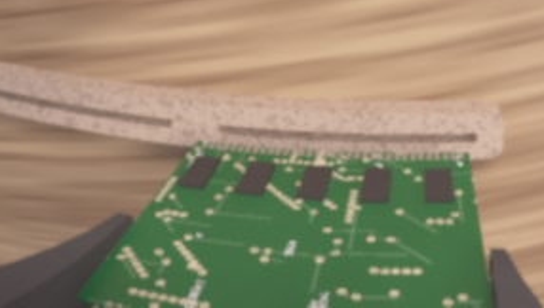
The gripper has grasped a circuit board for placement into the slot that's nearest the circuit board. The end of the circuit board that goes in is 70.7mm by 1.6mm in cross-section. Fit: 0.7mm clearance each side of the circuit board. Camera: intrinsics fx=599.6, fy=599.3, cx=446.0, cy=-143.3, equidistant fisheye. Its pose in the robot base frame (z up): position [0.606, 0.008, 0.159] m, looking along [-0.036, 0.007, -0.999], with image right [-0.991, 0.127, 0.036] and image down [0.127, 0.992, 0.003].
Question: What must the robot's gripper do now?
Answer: Shift the circuit board 2.7 mm to the right and 0.5 mm away from the viewer. Then guide it straight in.

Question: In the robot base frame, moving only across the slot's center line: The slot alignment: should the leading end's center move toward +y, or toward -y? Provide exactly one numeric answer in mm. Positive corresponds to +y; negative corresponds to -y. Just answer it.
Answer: 1.6

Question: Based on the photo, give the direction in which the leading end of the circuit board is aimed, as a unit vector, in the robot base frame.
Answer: [0.00, 0.00, -1.00]

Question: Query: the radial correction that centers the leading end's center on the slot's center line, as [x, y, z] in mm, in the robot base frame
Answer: [-2.2, 1.6, 0.0]

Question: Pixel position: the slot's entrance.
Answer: (344, 137)

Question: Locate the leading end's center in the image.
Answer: (329, 153)

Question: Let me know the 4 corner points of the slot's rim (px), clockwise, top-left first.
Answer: (219, 124), (476, 133), (476, 142), (220, 133)

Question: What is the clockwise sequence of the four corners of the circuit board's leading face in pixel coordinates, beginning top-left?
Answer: (203, 140), (463, 151), (463, 157), (204, 145)

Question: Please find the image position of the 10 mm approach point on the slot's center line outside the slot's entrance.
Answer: (339, 154)

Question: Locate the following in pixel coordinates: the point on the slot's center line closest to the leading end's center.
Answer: (338, 157)

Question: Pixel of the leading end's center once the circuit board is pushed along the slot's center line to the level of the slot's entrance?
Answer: (335, 133)
